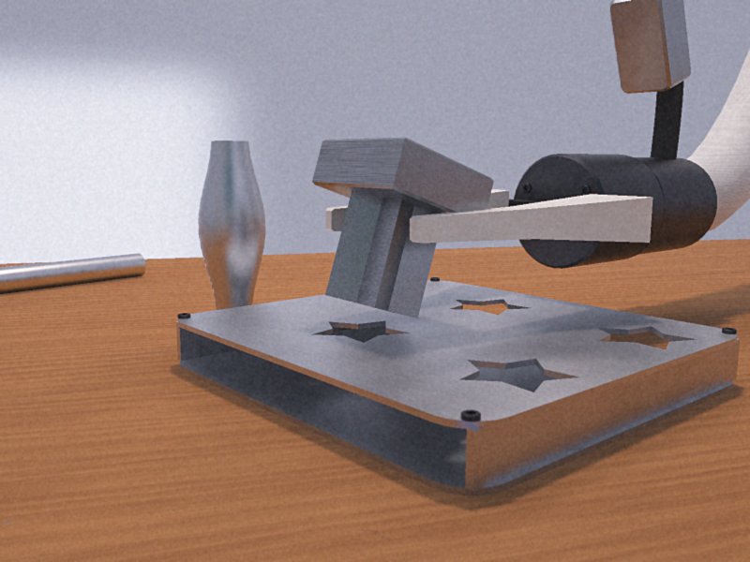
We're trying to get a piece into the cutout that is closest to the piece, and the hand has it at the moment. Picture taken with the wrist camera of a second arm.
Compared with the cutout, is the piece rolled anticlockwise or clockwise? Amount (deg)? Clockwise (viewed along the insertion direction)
Clockwise, 1.7 degrees

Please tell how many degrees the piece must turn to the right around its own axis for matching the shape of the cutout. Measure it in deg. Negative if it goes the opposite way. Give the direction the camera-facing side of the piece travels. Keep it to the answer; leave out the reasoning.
1.7

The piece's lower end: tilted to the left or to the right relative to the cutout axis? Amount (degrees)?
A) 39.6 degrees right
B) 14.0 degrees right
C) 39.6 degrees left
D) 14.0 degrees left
D

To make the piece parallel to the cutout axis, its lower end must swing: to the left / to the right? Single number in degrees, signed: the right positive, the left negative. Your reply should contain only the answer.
14.0

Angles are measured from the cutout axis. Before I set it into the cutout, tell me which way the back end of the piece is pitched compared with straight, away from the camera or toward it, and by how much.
Away from the camera by 11.6°

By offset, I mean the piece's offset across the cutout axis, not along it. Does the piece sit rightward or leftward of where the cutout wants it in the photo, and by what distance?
Rightward, 4 mm

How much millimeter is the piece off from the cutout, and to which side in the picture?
4 mm to the right
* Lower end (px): (370, 306)
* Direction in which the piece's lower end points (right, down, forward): [-0.25, 0.97, -0.03]
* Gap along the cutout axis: 9 mm
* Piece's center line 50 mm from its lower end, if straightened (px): (371, 177)
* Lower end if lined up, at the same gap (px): (359, 307)
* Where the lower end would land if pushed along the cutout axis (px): (370, 329)
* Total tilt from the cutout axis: 18.1 degrees
